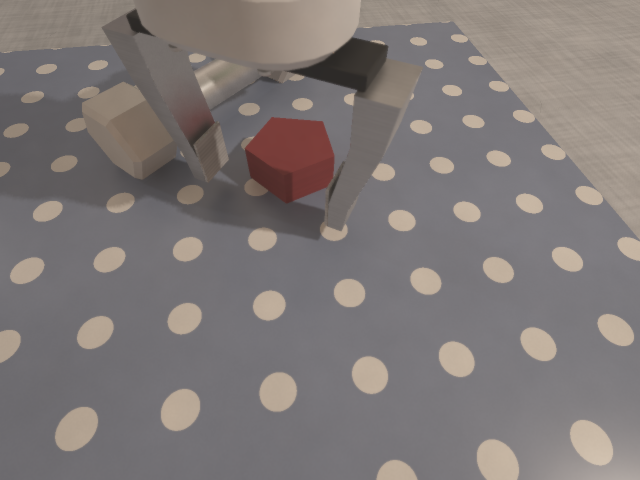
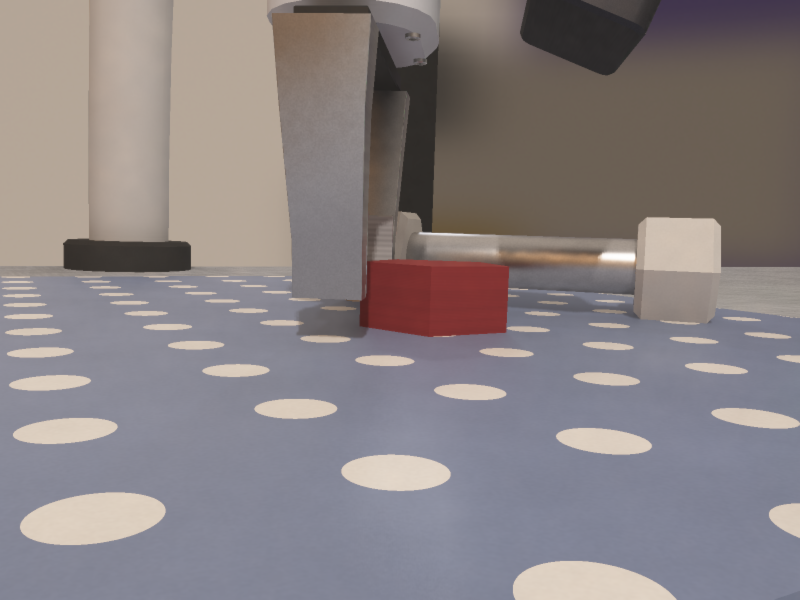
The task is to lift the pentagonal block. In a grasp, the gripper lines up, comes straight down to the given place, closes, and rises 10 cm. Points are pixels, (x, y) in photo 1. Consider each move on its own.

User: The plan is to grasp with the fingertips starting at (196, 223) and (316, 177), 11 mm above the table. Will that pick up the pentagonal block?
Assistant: No.

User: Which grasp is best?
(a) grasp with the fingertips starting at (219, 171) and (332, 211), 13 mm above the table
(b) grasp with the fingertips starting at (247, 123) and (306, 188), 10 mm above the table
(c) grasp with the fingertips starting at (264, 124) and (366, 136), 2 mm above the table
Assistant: (b)
